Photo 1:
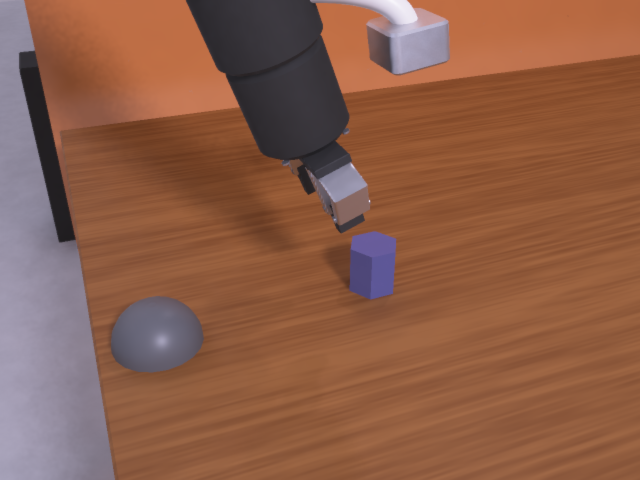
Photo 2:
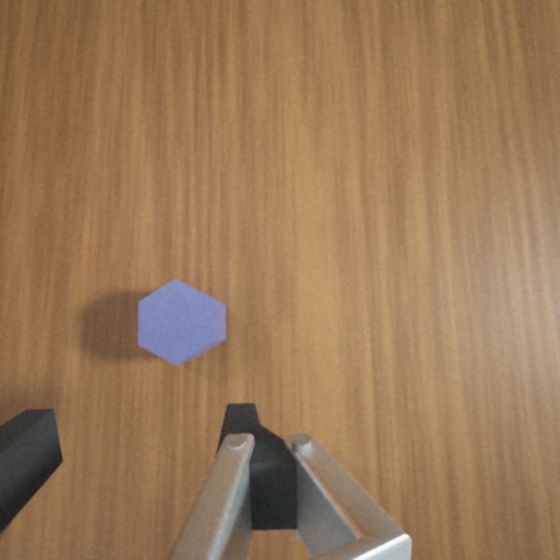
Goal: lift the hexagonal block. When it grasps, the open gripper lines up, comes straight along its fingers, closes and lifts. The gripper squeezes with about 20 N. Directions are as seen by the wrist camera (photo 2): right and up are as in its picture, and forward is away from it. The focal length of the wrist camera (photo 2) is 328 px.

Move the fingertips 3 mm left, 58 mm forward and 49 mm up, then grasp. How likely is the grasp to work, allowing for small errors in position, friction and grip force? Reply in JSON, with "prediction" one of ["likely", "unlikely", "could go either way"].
{"prediction": "could go either way"}
